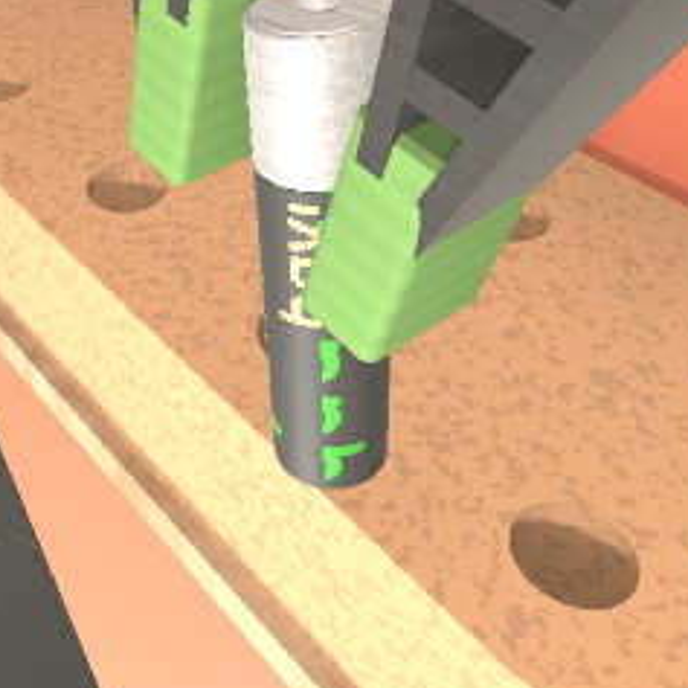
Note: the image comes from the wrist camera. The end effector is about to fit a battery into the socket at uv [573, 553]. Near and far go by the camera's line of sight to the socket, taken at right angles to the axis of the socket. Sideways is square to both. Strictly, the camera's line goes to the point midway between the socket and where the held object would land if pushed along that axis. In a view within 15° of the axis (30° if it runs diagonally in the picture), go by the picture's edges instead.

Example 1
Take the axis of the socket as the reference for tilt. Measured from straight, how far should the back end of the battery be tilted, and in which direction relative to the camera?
2°, toward the camera
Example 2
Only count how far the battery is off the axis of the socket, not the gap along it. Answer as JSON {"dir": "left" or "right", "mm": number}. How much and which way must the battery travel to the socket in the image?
{"dir": "right", "mm": 23}
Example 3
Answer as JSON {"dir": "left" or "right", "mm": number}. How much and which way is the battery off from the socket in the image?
{"dir": "left", "mm": 23}
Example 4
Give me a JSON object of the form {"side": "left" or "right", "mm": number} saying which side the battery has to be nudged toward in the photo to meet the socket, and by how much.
{"side": "right", "mm": 23}
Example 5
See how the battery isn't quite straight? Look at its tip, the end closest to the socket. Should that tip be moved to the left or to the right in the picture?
Left
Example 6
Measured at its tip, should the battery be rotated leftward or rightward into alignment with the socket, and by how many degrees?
Leftward, 9°
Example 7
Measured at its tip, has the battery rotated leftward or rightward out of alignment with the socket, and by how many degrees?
Rightward, 9°
